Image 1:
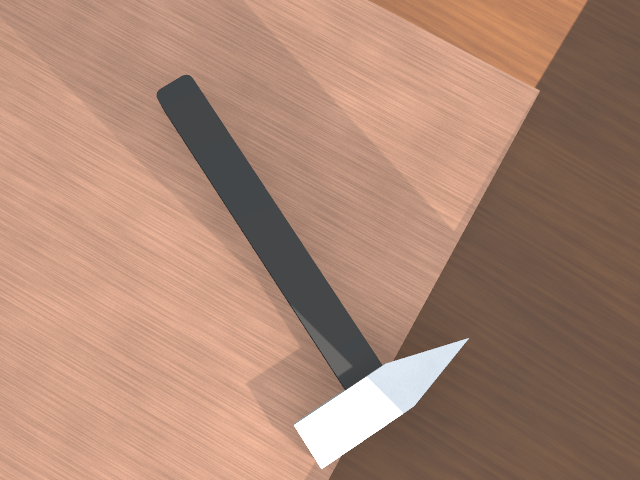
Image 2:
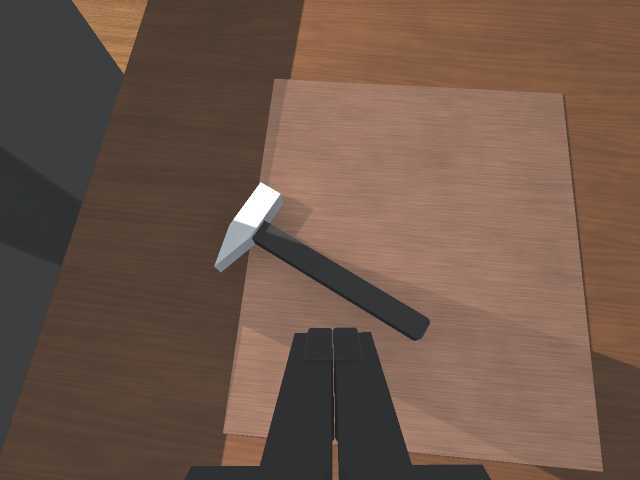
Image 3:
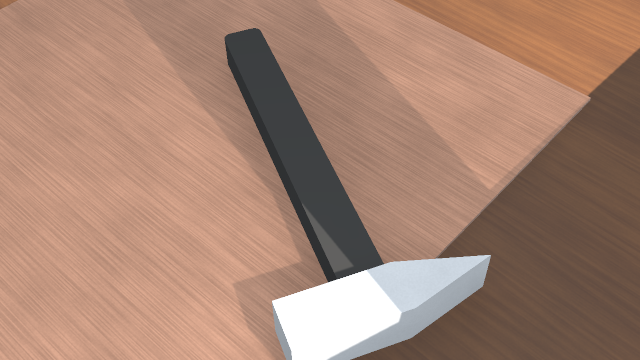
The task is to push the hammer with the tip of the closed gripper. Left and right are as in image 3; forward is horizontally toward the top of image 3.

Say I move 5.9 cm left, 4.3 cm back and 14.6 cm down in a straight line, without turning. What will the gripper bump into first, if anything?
Nothing
